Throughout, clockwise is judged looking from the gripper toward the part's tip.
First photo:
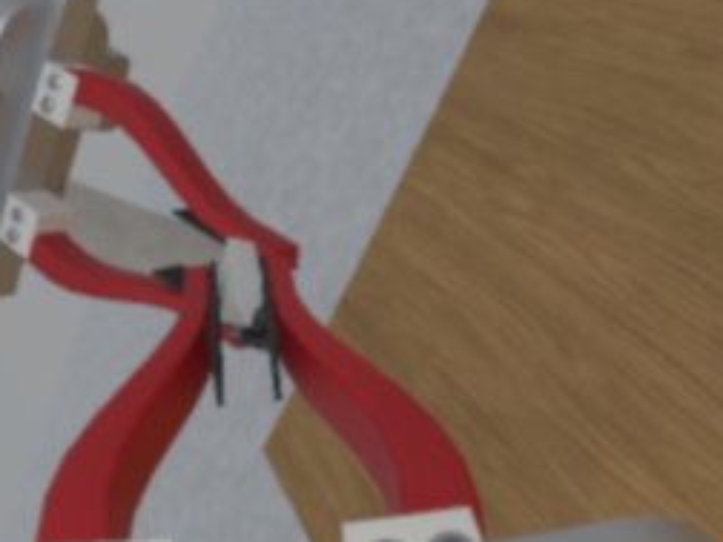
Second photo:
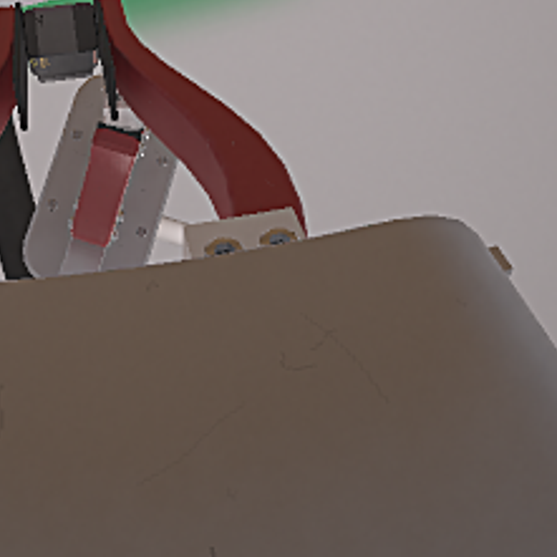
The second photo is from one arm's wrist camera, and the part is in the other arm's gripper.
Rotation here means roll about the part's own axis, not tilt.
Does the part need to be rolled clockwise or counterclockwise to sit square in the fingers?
counterclockwise
